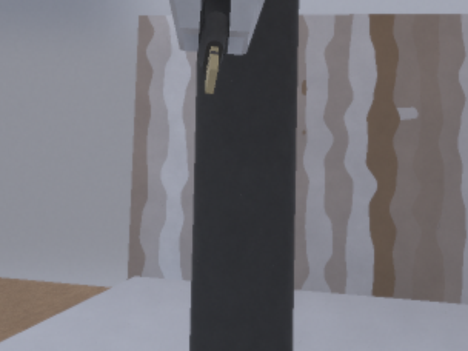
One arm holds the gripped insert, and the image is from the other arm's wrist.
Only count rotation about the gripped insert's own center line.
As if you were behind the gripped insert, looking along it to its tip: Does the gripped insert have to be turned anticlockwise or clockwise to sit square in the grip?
Clockwise
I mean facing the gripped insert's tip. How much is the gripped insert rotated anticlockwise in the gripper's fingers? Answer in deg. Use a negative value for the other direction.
-7
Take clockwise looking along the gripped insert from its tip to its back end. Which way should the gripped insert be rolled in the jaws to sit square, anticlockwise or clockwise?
Anticlockwise
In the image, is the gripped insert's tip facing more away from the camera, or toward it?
Toward
